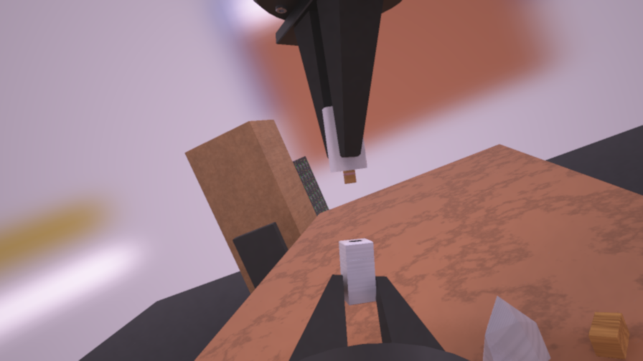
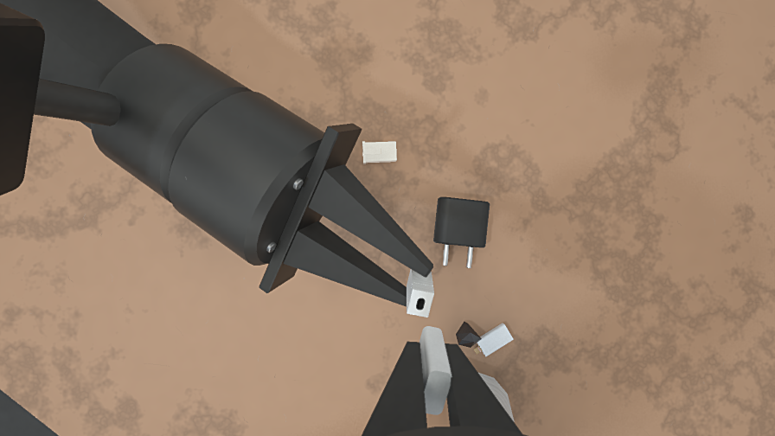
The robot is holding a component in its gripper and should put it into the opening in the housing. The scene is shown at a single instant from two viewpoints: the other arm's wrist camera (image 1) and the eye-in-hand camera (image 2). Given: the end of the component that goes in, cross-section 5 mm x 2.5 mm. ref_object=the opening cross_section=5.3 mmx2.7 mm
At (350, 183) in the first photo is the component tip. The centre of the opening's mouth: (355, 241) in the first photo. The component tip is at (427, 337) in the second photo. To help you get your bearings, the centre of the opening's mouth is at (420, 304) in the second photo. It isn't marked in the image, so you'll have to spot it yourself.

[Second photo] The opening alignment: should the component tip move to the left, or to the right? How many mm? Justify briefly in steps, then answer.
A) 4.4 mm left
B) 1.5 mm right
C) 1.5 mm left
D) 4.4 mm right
Tip at (427, 337), opening at (420, 304)
Gap along the axis ≈ 23.3 mm
Pushed straight in, it lands at (424, 304)
Its miss has a component of 3.7 px to the right
Scale that way ≈ 2.46 px/mm
Offset = 3.7 / 2.46 = 1.5 mm
=> C
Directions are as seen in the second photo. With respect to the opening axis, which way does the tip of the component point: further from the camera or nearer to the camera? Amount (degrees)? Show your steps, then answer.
Tip at (427, 337)
30 mm back along its center line: (435, 390)
If it were straight, that would be at (432, 396)
The difference has a component of 5.1 px nearer to the camera
At about 2.78 px/mm, that's 5.1 / 2.78 = 1.8 mm
Its tail end leans asin(1.8 / 30) = 3° that way, so its tip points further from the camera
=> further, 3°
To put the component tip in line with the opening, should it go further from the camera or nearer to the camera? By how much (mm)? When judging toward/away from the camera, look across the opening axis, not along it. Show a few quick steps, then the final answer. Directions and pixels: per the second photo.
The second photo: tip at (427, 337), opening at (420, 304)
The first photo: tip at (350, 183), opening at (355, 241)
Let g be the gap along the axis, d the offset away from the second photo's camera, and s the offset to the right in the second photo
s ≈ 1.5 mm
In the second photo it looks 11.9 mm out along the axis: 0.5 g + 0.87 d - 0.01 s = 11.9
In the first photo it looks 23.2 mm out along the axis: 0.98 g + 0.1 d + 0.15 s = 23.2
Solving: g = 23.4 mm, d = 0.2 mm
=> nearer, 0.2 mm
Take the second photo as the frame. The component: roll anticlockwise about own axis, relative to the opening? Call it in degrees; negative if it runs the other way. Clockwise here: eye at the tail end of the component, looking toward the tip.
-2
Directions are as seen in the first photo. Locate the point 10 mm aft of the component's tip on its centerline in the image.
(347, 158)
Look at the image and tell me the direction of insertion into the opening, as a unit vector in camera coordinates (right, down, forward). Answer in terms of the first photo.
[0.06, 1.00, 0.01]
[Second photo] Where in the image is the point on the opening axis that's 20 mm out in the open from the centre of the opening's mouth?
(422, 331)
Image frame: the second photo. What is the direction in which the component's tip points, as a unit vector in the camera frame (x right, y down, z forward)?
[0.00, -0.27, 0.96]
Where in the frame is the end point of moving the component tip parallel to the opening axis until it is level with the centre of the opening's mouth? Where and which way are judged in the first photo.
(354, 240)
